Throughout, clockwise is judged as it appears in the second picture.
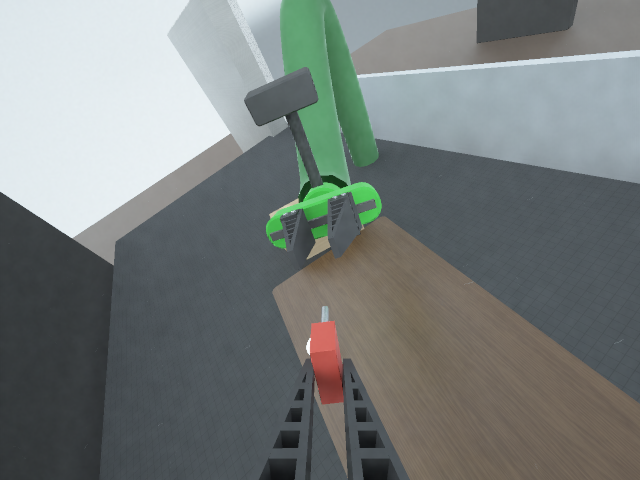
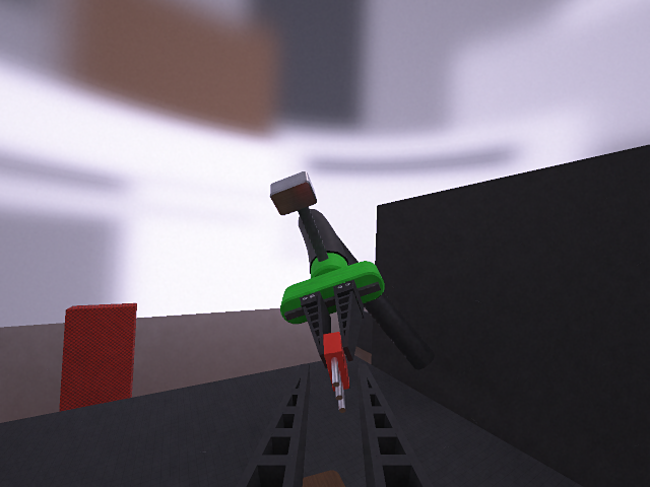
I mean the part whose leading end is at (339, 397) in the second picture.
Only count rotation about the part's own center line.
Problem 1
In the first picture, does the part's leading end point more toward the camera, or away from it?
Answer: Away
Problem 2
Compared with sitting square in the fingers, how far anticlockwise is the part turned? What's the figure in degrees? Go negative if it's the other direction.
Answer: -9
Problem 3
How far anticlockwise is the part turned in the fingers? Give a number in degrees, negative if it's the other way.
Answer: -9
